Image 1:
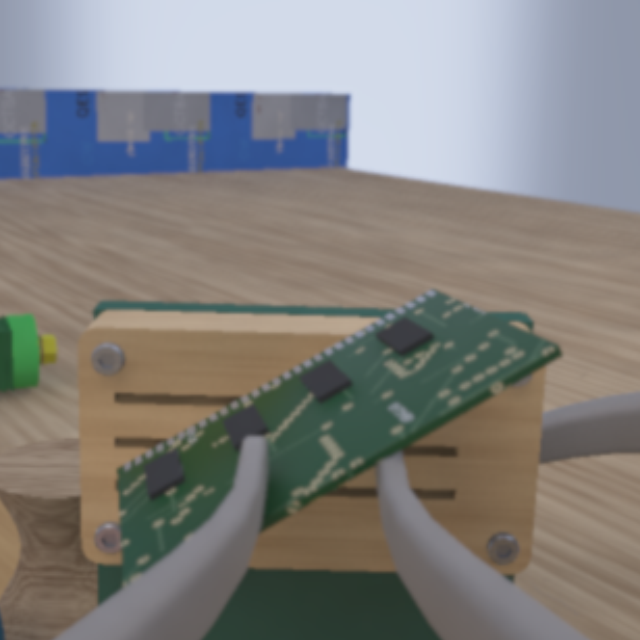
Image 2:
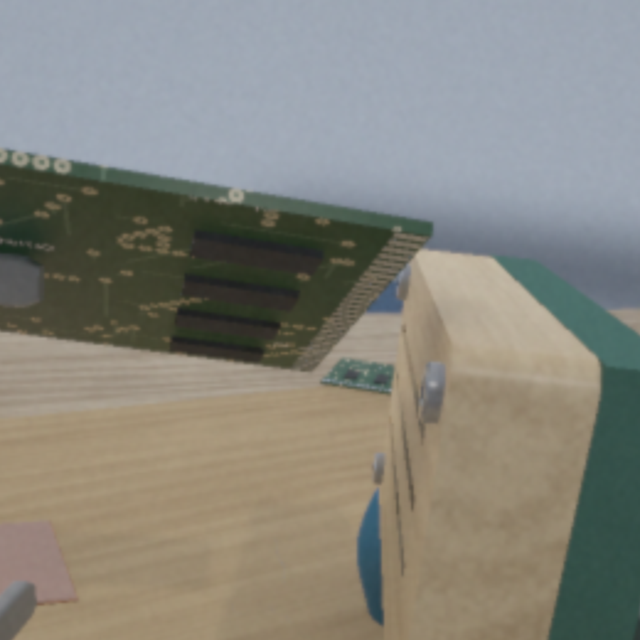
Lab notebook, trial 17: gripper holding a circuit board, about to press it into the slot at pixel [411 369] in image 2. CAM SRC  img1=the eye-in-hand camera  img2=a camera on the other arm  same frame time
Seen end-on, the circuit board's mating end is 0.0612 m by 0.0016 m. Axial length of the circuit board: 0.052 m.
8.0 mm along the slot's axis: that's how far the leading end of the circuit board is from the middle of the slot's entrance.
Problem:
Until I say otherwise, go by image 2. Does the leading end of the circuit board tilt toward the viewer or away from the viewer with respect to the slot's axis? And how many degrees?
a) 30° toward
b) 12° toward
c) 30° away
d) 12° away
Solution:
d

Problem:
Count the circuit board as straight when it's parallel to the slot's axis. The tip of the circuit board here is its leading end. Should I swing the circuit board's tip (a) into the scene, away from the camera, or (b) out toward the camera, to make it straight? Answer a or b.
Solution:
b

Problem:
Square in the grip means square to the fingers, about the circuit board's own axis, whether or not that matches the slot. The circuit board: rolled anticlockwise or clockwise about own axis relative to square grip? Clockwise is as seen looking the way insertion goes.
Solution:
anticlockwise

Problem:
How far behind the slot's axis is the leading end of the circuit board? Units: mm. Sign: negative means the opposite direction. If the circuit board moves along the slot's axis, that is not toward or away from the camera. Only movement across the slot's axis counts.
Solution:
0

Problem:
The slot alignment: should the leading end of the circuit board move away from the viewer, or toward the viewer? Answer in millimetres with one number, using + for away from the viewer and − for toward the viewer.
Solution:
0

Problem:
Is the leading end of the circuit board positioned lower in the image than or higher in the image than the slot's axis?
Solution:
higher

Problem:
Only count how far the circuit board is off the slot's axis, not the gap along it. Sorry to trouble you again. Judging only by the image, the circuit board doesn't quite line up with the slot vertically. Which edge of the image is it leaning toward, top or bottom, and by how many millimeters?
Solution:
Top, 7 mm

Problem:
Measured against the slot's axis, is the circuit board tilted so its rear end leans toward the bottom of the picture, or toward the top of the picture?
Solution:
up

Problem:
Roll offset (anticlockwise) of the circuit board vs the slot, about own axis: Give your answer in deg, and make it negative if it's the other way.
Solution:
+29
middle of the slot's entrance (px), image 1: (287, 403)
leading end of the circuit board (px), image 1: (279, 380)
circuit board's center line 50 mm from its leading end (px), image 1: (347, 470)
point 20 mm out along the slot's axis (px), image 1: (283, 441)
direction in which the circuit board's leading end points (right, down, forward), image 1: [-0.20, -0.15, 0.97]
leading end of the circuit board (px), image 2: (359, 315)
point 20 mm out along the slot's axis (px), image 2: (268, 353)
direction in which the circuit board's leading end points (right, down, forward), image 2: [0.97, 0.11, 0.20]
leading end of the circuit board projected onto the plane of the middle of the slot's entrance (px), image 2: (417, 321)
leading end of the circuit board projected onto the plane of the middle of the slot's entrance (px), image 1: (281, 367)

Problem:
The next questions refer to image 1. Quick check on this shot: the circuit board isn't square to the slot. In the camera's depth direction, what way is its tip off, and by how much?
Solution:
Away from the camera, 5°

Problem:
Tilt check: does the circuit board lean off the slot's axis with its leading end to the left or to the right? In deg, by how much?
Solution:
left, 11°

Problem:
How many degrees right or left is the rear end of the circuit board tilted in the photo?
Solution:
11° right.
